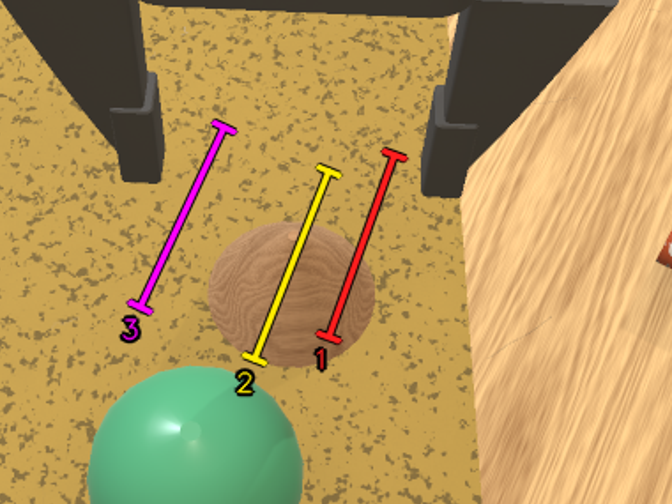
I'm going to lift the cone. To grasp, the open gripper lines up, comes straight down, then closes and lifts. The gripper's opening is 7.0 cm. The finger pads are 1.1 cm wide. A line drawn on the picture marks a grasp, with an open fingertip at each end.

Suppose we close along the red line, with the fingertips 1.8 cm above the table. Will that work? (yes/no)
no
